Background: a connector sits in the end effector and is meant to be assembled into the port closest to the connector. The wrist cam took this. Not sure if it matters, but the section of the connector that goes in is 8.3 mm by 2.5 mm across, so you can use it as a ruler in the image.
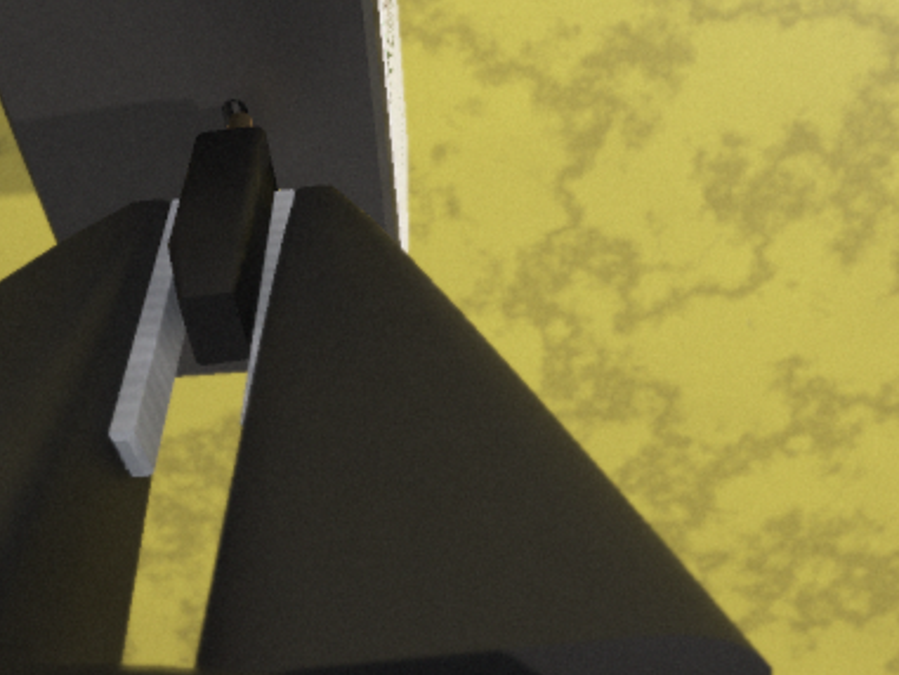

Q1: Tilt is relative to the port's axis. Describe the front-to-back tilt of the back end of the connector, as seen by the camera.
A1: Leaning toward the camera

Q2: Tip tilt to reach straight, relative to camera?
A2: 8° toward the camera.

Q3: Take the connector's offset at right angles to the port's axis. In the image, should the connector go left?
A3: Yes
